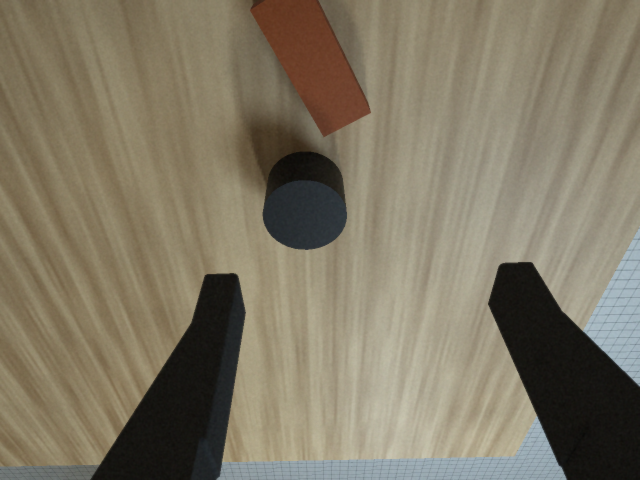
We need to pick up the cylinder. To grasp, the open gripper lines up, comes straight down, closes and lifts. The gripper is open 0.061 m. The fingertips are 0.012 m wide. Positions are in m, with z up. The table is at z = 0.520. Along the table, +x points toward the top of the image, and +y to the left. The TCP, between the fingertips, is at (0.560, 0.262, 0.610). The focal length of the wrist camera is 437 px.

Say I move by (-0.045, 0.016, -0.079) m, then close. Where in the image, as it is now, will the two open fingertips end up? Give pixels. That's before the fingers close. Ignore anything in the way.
(240, 240) and (375, 234)

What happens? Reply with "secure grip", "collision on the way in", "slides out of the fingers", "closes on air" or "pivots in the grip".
slides out of the fingers

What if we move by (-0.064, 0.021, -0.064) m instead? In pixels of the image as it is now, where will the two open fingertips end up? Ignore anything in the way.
(228, 295) and (364, 290)

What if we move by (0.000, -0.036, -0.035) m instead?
(373, 212) and (571, 204)

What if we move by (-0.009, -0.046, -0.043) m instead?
(396, 222) and (579, 214)
